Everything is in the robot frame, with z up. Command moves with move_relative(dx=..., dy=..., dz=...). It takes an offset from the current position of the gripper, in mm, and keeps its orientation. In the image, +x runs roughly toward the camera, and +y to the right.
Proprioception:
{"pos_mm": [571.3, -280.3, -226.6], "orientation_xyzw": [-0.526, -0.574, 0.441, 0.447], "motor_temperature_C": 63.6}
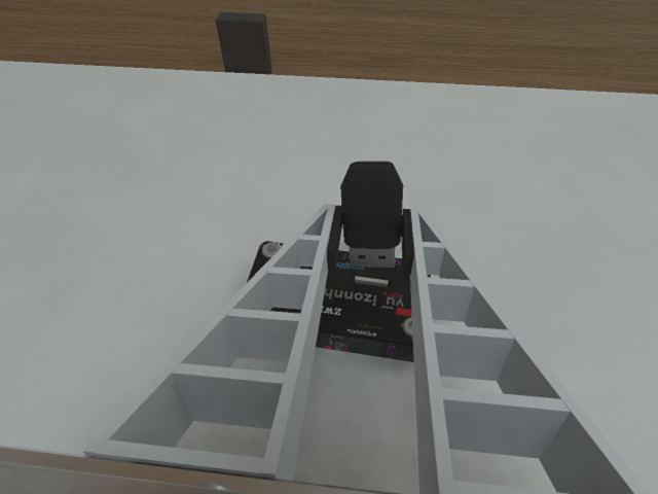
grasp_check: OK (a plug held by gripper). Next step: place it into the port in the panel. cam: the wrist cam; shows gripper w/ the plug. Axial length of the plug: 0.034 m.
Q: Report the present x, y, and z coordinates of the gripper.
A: [571.3, -280.3, -226.6]

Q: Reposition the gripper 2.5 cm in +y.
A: move_relative(dx=0.0, dy=25.0, dz=0.0)

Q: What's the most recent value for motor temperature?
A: 63.6 C
